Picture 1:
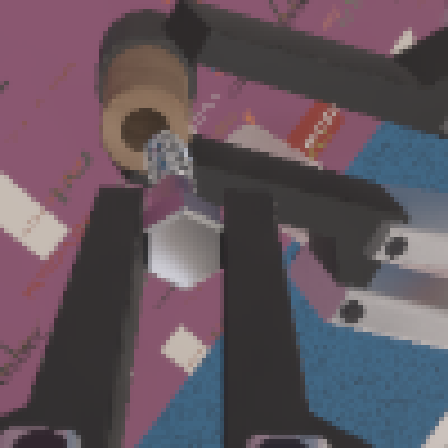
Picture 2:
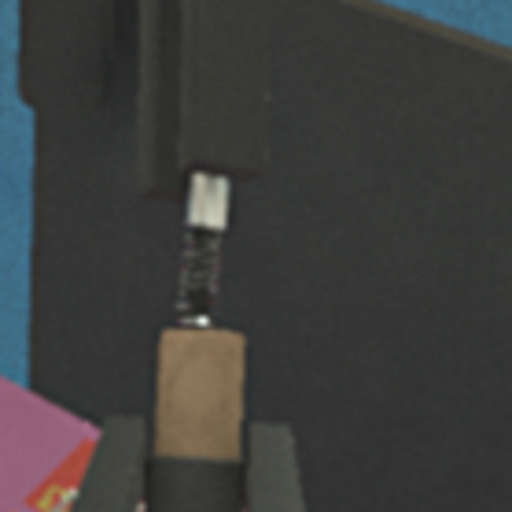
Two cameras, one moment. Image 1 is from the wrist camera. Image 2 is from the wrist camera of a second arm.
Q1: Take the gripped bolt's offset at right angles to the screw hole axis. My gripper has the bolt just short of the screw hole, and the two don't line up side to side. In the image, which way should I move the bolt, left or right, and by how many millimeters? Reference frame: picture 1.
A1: Left, 3 mm
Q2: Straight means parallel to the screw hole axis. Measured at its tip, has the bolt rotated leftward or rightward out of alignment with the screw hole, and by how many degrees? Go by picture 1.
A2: Leftward, 4°
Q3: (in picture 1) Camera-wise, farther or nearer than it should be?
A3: Farther
